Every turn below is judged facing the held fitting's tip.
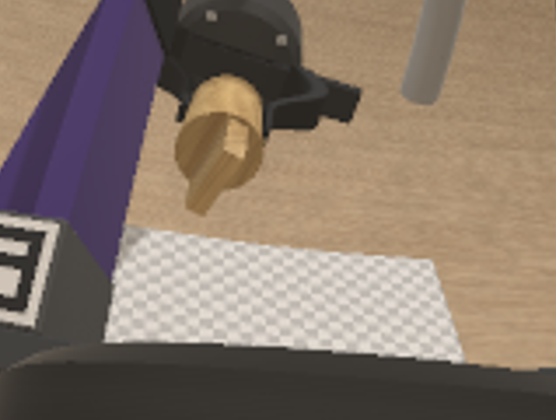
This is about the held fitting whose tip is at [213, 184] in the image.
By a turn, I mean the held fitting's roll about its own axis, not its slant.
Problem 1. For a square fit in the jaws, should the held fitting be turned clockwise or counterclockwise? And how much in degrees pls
12 degrees counterclockwise
